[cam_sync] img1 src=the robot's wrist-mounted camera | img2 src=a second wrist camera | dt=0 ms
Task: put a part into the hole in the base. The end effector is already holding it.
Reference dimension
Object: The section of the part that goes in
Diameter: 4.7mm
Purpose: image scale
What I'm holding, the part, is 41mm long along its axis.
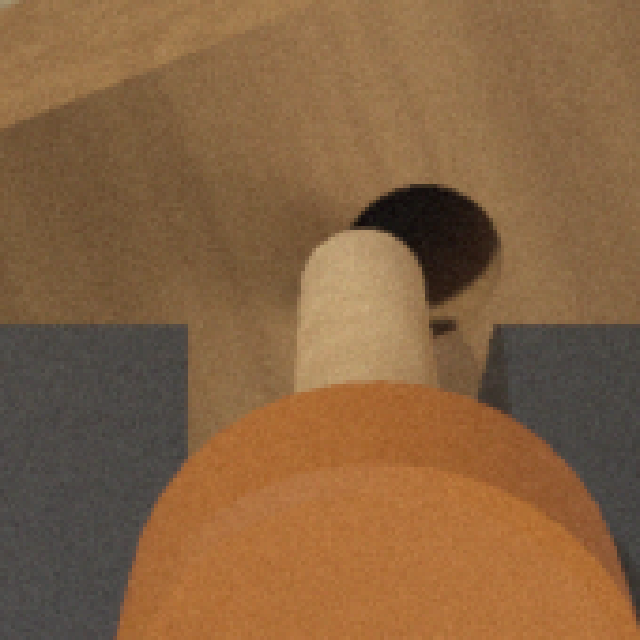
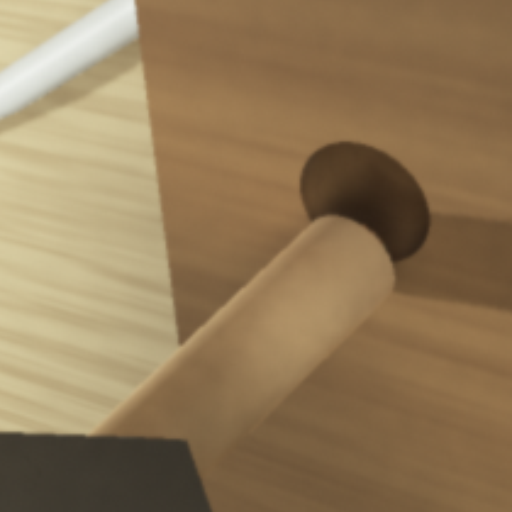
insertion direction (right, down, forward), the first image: [0.00, -0.43, 0.90]
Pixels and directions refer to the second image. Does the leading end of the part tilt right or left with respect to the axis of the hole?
right
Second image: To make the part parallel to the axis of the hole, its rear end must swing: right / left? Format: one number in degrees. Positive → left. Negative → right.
-5
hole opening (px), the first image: (420, 262)
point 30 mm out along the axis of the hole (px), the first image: (522, 624)
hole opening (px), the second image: (363, 204)
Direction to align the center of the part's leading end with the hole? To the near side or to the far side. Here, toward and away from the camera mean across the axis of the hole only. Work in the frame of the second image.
near side
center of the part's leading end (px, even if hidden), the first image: (362, 285)
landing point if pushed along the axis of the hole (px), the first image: (361, 282)
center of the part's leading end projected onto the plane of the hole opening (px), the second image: (362, 247)
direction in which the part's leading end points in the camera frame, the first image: [0.06, -0.34, 0.94]
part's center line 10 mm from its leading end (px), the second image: (218, 386)
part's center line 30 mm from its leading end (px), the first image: (371, 556)
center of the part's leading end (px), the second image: (358, 251)
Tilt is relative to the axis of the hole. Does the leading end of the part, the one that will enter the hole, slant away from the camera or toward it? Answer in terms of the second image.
toward
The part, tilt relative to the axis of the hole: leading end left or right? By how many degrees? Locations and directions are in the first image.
right, 2 degrees
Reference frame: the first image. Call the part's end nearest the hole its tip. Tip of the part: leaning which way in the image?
Right
